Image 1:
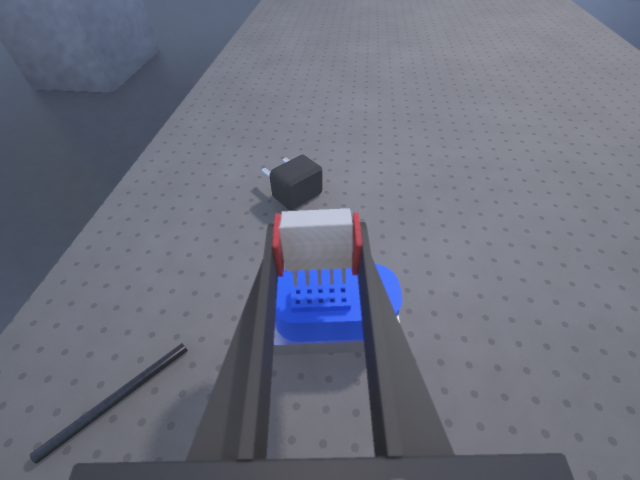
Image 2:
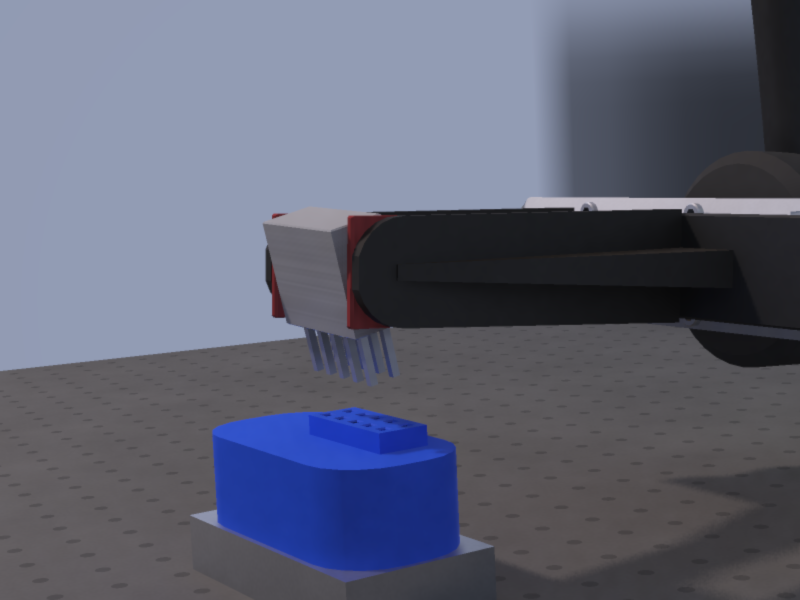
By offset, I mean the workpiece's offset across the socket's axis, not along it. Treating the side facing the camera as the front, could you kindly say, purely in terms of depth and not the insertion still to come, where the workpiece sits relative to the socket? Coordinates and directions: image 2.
In front of it
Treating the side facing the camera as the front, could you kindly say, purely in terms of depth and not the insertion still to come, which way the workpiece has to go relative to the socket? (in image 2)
Toward the back
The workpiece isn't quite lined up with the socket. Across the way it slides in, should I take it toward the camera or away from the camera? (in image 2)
away
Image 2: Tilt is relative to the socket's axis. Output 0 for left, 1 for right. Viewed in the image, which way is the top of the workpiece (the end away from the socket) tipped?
0
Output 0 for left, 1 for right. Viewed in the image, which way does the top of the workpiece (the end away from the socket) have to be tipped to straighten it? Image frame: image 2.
1
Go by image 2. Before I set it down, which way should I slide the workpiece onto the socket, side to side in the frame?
Right
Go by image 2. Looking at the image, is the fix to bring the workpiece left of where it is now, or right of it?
The fix is to bring it right.
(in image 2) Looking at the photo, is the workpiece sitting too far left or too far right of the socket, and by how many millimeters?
Too far left, 1.5 mm
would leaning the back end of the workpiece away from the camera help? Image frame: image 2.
yes
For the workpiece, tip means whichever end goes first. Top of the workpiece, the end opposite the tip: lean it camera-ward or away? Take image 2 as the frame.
Away
